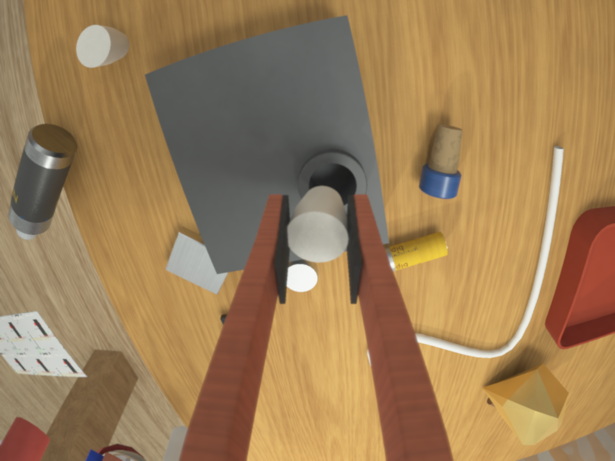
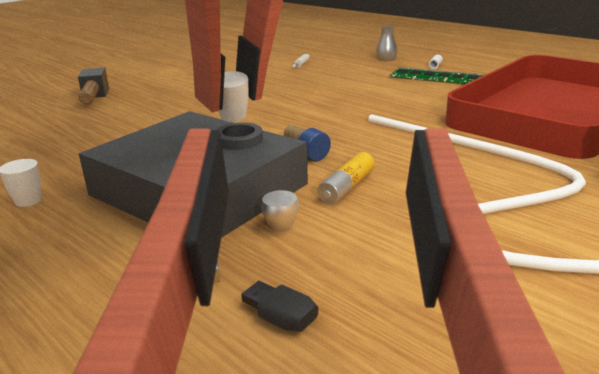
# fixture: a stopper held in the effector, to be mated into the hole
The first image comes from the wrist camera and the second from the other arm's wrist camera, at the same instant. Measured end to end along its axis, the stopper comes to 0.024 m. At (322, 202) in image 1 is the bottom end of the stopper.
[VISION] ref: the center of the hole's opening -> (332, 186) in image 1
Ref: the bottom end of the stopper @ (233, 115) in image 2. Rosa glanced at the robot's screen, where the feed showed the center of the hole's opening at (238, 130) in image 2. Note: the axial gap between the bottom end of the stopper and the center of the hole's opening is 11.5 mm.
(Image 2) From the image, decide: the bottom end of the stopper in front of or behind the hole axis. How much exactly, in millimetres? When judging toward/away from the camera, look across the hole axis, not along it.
In front, 5 mm
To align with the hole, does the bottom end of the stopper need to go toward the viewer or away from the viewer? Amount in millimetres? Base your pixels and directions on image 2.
Away, 5 mm
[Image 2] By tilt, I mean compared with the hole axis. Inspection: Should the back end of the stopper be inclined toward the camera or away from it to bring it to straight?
The back end should be inclined 9° away from the camera.
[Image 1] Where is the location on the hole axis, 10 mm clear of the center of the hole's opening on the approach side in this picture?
(333, 195)
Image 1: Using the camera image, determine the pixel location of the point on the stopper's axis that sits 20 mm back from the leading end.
(317, 231)
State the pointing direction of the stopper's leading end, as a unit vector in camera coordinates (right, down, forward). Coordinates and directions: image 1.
[0.13, -0.57, 0.81]
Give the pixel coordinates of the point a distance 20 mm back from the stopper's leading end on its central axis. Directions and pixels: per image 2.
(229, 85)
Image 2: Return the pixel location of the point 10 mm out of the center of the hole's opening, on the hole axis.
(236, 115)
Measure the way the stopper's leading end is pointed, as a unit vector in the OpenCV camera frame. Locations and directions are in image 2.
[0.03, 0.80, 0.60]
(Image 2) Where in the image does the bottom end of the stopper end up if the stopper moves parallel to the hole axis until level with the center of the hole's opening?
(235, 133)
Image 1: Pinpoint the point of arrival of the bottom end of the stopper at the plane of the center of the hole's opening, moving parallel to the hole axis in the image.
(322, 192)
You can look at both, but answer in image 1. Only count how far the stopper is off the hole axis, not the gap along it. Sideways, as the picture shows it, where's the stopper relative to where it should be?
Too far left
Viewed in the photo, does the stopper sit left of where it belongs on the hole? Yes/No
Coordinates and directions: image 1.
Yes
